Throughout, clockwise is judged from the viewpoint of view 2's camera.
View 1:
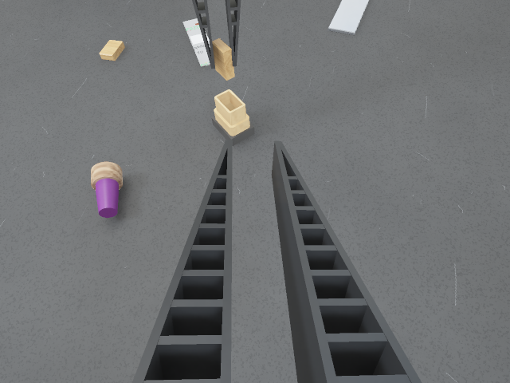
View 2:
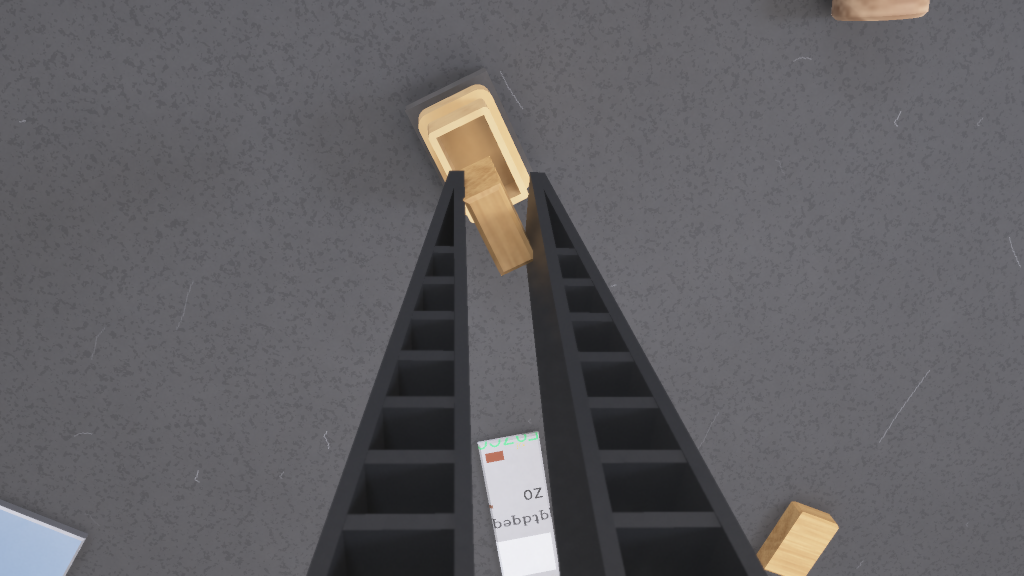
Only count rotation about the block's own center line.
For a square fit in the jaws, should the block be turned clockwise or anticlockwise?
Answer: clockwise
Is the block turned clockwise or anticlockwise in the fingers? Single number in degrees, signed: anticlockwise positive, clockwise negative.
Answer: 27
